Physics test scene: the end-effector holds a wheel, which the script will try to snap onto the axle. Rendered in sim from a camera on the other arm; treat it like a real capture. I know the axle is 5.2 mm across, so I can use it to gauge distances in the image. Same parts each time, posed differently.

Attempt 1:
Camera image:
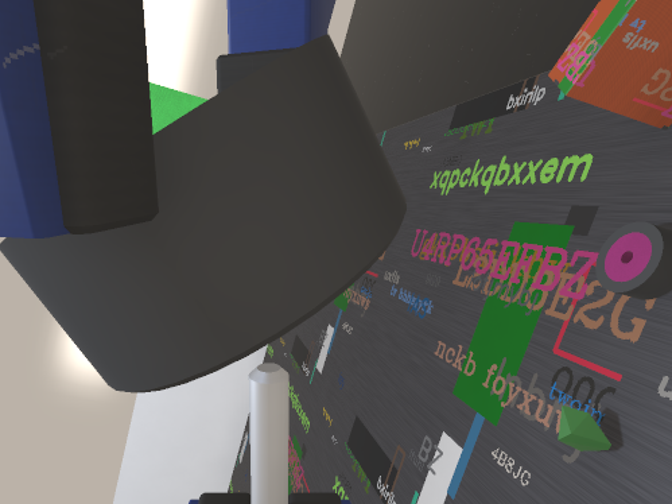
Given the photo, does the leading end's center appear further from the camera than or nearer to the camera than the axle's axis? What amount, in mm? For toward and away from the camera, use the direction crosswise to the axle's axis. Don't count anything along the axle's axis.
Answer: Nearer, 2.0 mm

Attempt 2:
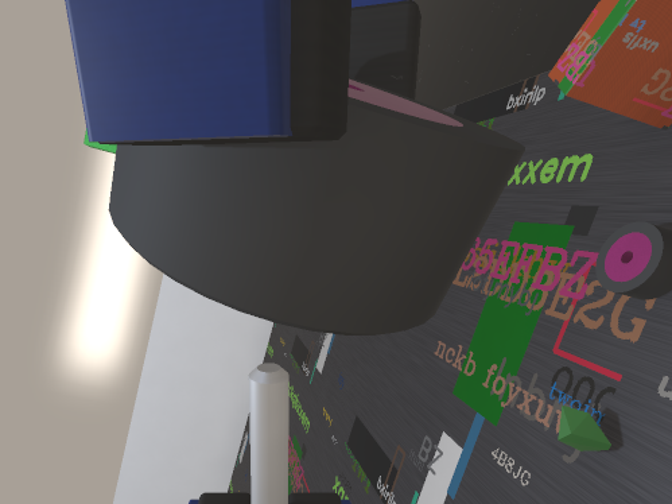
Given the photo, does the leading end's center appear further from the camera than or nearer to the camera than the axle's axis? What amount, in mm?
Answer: 0.0 mm

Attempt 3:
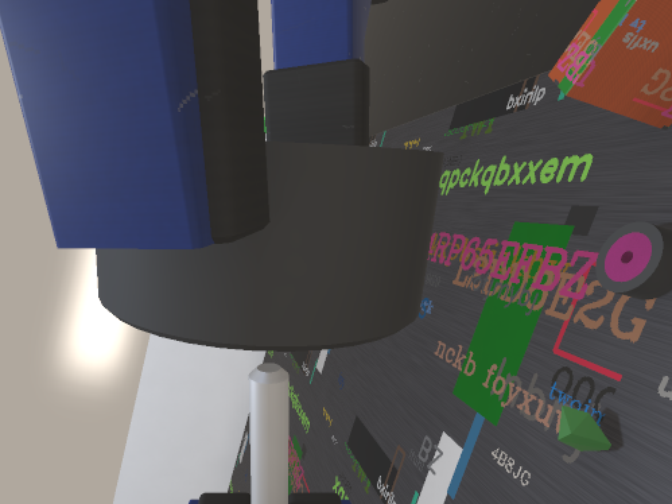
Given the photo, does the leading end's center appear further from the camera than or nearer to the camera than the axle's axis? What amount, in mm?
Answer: Further, 2.1 mm

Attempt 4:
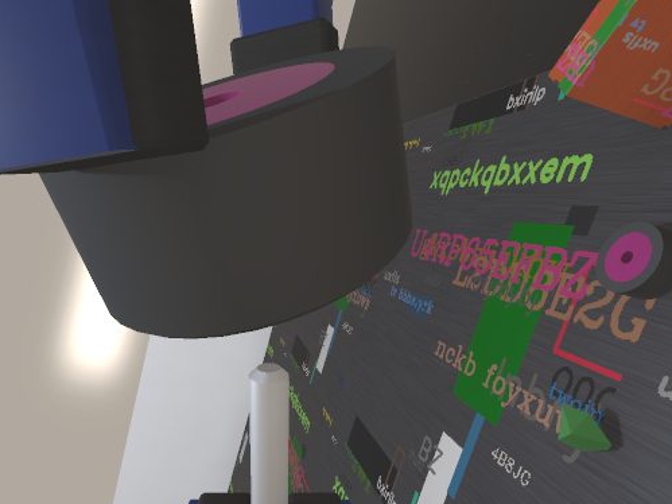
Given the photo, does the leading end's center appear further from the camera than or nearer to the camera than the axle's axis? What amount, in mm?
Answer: Further, 4.0 mm

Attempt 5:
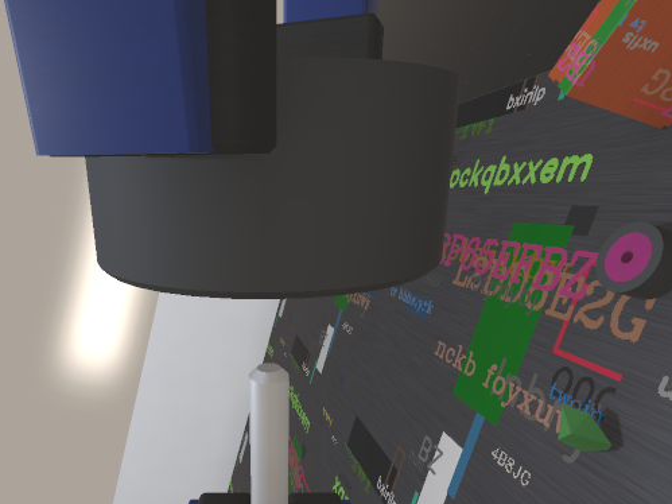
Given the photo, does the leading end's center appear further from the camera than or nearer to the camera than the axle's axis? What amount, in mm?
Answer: 0.0 mm

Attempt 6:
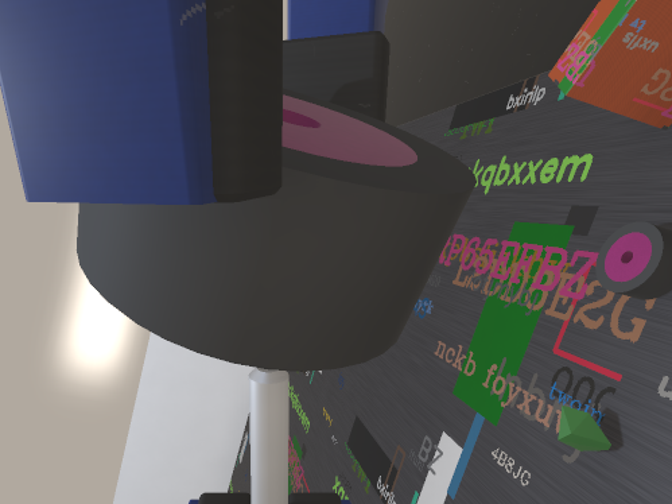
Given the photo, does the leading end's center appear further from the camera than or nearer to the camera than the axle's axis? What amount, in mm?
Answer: Further, 0.2 mm

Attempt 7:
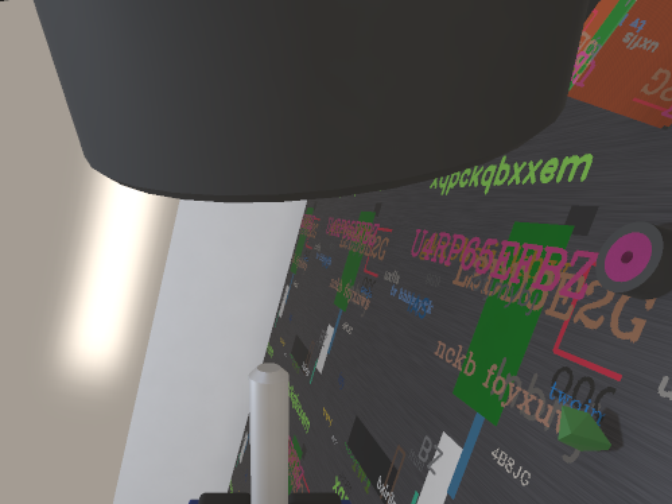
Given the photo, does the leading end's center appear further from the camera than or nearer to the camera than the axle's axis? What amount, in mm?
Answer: Nearer, 11.1 mm

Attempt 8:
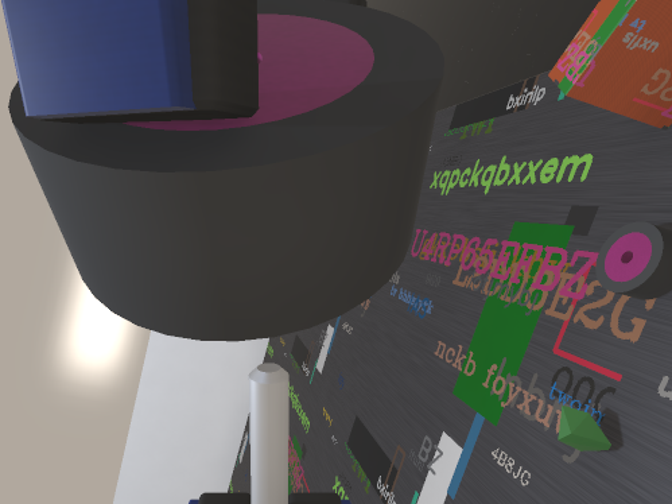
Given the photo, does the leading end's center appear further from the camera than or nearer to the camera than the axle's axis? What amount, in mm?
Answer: Further, 1.2 mm
